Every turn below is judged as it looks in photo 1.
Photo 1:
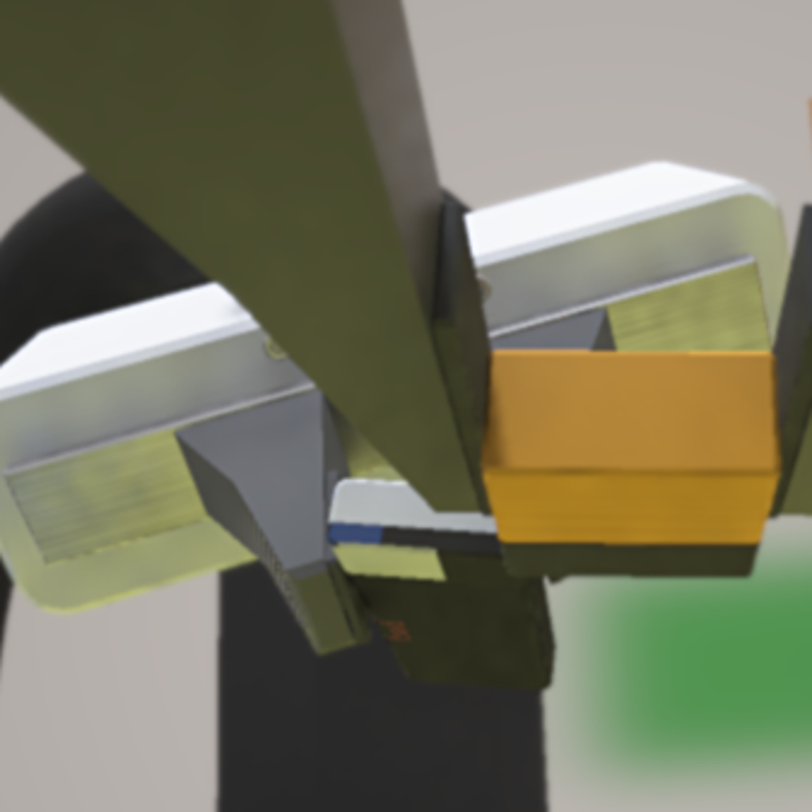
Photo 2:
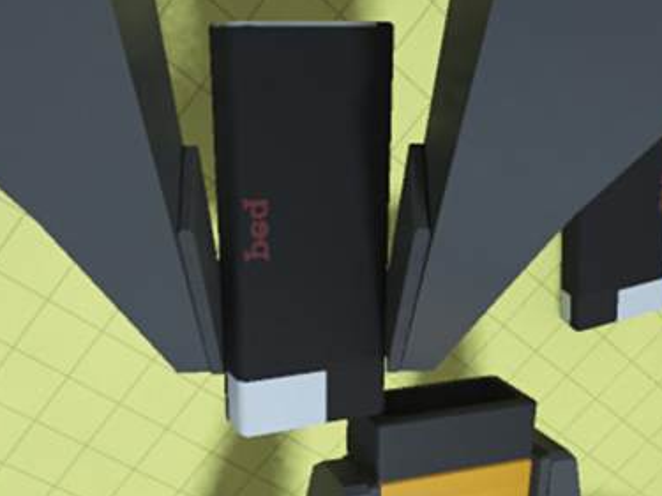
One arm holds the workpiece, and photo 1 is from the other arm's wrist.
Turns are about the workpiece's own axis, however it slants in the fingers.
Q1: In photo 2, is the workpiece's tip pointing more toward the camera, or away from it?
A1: away
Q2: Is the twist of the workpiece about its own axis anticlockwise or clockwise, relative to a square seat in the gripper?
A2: clockwise
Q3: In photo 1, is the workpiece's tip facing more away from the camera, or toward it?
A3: toward
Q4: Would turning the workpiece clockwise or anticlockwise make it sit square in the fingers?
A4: anticlockwise
